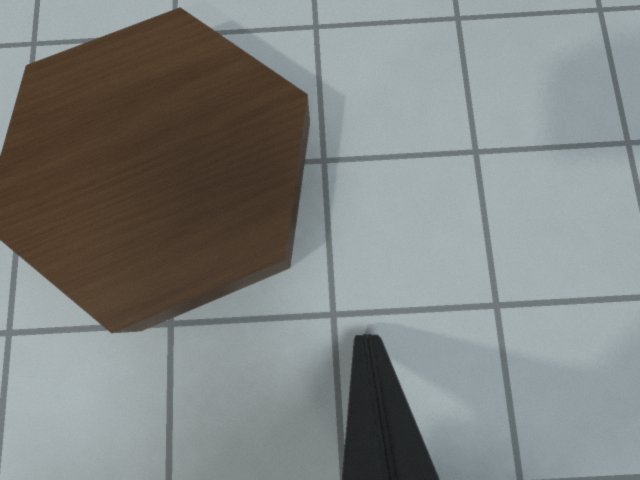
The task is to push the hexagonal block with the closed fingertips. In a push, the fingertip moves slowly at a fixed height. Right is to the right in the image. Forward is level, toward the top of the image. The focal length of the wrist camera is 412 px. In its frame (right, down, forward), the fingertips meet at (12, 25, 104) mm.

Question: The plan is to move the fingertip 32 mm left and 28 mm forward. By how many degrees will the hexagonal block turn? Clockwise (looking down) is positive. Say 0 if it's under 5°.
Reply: 0

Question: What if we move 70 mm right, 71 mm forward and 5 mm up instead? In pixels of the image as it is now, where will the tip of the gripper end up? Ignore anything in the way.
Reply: (620, 71)

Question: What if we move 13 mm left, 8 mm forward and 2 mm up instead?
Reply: (313, 307)
